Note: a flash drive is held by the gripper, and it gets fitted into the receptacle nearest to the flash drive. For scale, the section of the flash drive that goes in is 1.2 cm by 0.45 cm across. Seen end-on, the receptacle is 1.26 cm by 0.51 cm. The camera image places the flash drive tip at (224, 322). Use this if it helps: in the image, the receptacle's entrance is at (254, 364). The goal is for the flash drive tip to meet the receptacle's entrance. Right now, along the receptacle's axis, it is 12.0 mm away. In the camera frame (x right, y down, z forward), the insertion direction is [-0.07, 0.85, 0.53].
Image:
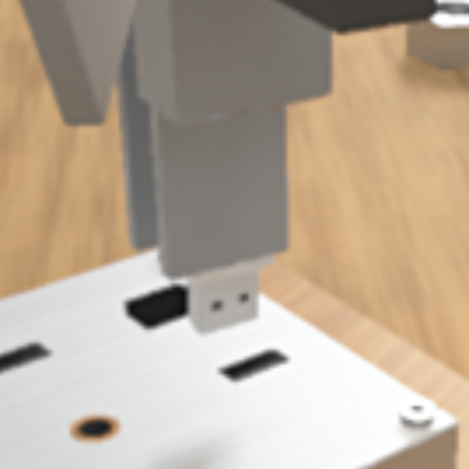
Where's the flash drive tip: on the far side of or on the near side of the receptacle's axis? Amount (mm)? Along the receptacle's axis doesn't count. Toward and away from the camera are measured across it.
4.1 mm to the near side
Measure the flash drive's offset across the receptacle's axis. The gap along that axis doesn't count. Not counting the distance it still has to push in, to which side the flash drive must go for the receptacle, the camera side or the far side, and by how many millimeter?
To the far side, 4.1 mm.
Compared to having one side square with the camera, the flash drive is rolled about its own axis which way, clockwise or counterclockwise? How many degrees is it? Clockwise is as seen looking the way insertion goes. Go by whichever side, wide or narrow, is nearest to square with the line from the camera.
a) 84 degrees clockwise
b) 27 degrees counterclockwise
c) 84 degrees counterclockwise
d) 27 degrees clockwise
b
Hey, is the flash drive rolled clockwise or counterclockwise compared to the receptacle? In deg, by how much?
7 degrees clockwise
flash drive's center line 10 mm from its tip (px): (224, 275)
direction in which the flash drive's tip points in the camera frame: [-0.10, 0.81, 0.57]
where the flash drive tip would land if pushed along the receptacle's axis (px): (227, 377)
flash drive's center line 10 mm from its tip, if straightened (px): (223, 274)
